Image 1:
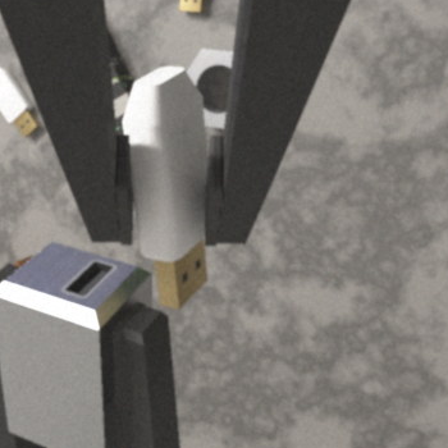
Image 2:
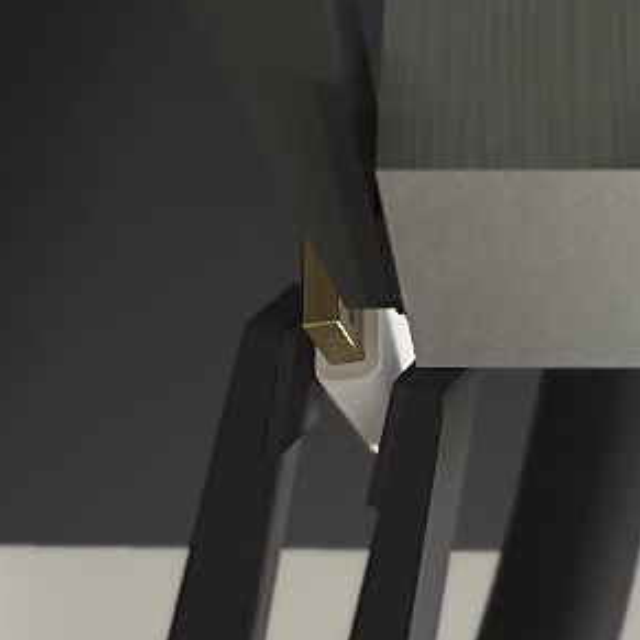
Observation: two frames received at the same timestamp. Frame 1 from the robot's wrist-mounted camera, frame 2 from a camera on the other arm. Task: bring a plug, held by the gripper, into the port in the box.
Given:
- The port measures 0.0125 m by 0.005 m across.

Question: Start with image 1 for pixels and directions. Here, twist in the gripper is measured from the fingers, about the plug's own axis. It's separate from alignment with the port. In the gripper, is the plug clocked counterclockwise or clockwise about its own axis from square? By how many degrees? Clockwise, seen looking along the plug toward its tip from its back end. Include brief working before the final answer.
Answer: Across its tip, its midline runs from (174, 291) to (194, 295)
Square in the fingers, that would run from (173, 294) to (195, 292)
So it's rolled about 31° clockwise
So: clockwise, 31°

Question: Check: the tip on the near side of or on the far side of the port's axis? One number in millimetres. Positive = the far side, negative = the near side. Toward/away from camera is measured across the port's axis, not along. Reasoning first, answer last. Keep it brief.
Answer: Image 1: tip at (184, 293), port at (89, 278)
Image 2: tip at (319, 278), port at (501, 282)
Let g be the gap along the axis, d the offset away from image 1's camera, and s the offset to the right in image 1
s ≈ 19.5 mm
In image 1 it looks -4.0 mm out along the axis: 0.83 g + 0.56 d - 0.04 s = -4.0
In image 2 it looks -1.6 mm out along the axis: 0.45 g - 0.75 d - 0.48 s = -1.6
Solving: g = 2.2 mm, d = -9.0 mm
So: -9.0

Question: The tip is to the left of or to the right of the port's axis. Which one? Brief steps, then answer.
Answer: Tip at (184, 293), port at (89, 278)
Gap along the axis ≈ 2.2 mm
Pushed straight in, it lands at (184, 302)
Its miss has a component of 94.2 px right
Scale that way ≈ 4.82 px/mm
Offset = 94.2 / 4.82 = 19.5 mm
So: right

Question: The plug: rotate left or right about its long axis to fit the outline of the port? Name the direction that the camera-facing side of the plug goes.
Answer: right

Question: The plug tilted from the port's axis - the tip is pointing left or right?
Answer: right

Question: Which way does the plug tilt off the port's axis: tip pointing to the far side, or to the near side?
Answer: near side

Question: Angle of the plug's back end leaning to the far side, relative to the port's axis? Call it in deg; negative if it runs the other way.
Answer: 4
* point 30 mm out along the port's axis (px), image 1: (82, 149)
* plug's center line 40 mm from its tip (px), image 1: (162, 101)
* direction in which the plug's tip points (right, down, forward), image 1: [0.11, 0.87, 0.48]
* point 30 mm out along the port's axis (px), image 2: (507, 382)
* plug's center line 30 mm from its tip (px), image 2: (381, 374)
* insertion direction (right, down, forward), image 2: [0.00, -0.40, -0.91]
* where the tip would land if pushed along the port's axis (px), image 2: (316, 269)
